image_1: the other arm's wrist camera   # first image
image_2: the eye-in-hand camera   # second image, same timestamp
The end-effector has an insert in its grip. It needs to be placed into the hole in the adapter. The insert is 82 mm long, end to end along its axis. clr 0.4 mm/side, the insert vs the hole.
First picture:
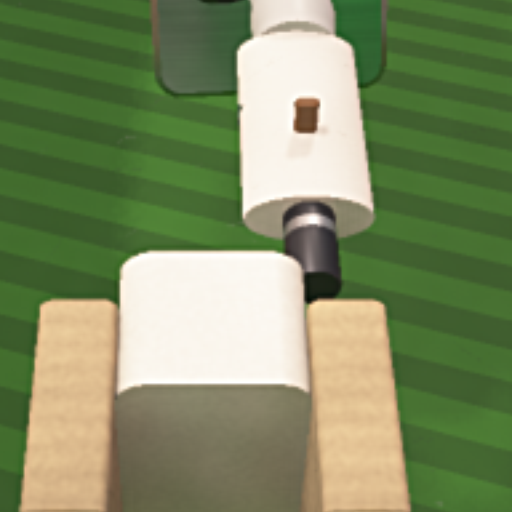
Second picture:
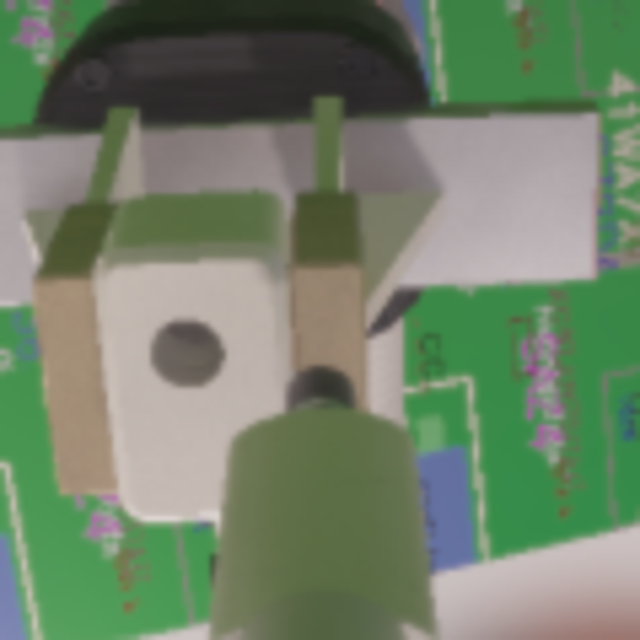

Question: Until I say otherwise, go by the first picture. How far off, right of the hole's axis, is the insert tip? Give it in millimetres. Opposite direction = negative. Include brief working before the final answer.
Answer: Tip at (314, 288), hole at (203, 356)
Gap along the axis ≈ 8.6 mm
Pushed straight in, it lands at (319, 352)
Its miss has a component of 116.0 px right
Scale that way ≈ 9.55 px/mm
Offset = 116.0 / 9.55 = 12.1 mm
Answer: 12.1
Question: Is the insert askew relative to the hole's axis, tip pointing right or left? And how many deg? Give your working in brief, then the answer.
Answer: Tip at (314, 288)
30 mm back along its center line: (299, 99)
If it were straight, that would be at (299, 99)
The difference has a component of 0.0 px right
At about 8.02 px/mm, that's 0.0 / 8.02 = 0.0 mm
Its rear end leans asin(0.0 / 30) = 0° that way
Answer: 0°
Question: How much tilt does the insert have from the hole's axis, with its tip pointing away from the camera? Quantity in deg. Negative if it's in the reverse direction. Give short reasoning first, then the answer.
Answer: Tip at (314, 288)
30 mm back along its center line: (299, 99)
If it were straight, that would be at (299, 99)
The difference has a component of 0.0 px away from the camera
At about 5.81 px/mm, that's 0.0 / 5.81 = 0.0 mm
Its rear end leans asin(0.0 / 30) = 0° that way
Answer: 0
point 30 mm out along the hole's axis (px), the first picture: (202, 152)
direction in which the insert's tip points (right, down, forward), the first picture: [0.00, 0.71, -0.70]
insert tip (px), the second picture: (320, 396)
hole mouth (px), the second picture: (187, 354)
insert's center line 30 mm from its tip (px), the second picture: (322, 589)
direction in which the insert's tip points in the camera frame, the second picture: [-0.04, -0.41, 0.91]
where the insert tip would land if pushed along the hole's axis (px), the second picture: (320, 354)
